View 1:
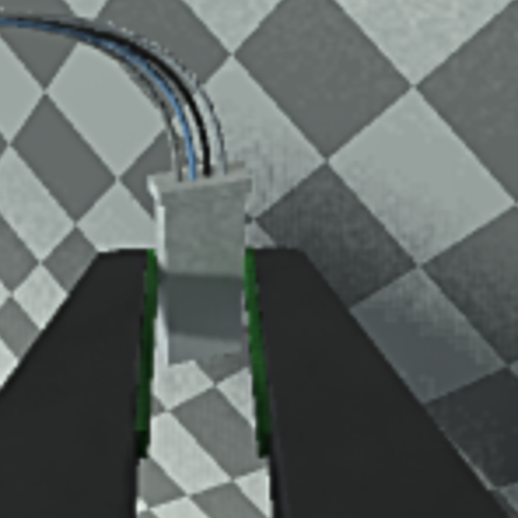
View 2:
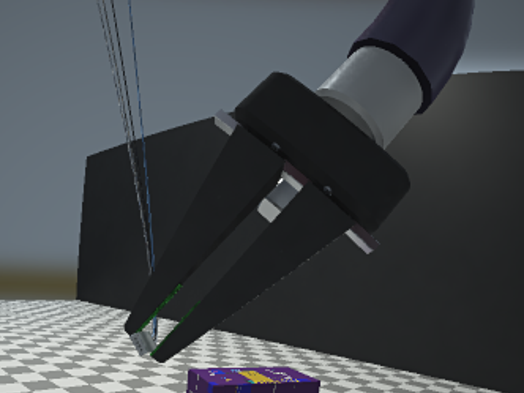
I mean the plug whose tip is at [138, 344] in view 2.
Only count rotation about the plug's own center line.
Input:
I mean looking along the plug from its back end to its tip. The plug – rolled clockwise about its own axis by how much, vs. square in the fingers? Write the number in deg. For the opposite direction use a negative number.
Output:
-18

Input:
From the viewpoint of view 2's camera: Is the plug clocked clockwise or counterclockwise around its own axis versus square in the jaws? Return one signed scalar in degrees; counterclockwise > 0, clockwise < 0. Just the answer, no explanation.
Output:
-18

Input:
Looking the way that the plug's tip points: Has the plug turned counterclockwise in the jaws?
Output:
Yes
